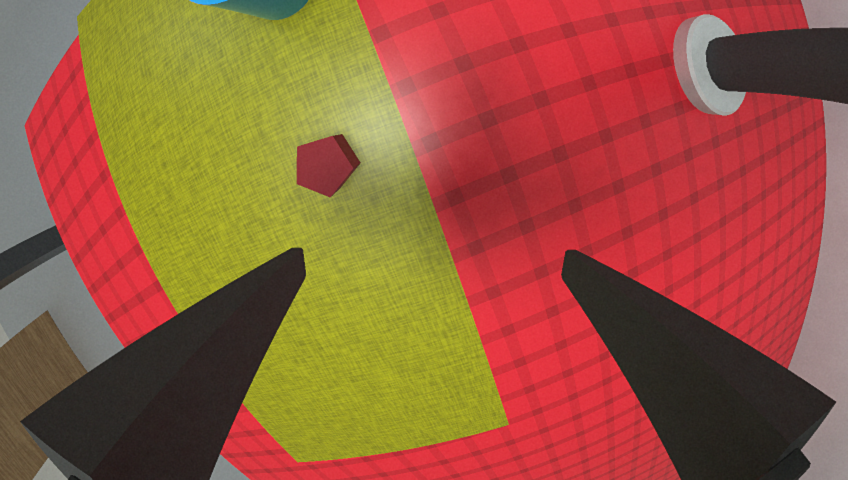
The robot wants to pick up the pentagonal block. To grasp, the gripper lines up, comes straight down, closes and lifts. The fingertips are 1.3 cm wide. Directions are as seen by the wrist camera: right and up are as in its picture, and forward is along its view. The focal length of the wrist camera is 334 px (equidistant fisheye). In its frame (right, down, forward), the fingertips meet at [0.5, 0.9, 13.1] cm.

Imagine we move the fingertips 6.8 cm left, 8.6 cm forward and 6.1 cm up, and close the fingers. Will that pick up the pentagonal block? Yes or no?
Yes

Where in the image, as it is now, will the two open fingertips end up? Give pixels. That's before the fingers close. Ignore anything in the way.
[261, 167] and [410, 163]

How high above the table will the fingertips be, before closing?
0.6 cm

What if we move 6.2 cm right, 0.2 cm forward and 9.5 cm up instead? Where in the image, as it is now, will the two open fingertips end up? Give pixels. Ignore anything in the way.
[454, 46] and [651, 78]

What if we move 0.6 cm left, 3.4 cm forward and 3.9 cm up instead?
[318, 181] and [525, 183]
